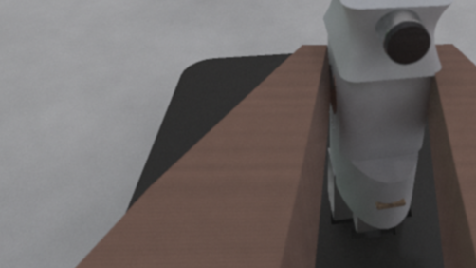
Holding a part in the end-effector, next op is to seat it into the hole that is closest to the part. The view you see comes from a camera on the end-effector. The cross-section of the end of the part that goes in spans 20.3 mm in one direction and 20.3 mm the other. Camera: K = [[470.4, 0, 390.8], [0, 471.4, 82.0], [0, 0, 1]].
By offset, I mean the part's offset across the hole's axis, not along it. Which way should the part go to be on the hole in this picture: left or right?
right
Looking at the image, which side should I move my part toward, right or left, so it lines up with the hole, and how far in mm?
Right, 1.0 mm
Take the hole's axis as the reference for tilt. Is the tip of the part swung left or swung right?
It's swung left.
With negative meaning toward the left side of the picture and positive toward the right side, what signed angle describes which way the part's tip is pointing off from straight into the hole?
-4°
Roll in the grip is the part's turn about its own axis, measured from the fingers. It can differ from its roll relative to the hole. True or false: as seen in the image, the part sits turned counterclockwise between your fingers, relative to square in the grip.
True
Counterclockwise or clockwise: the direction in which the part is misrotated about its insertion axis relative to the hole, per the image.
counterclockwise
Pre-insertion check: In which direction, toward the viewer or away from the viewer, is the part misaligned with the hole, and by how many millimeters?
Toward the viewer, 1.5 mm
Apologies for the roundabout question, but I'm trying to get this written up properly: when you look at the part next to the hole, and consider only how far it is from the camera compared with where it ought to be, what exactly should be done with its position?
Move it farther from the camera
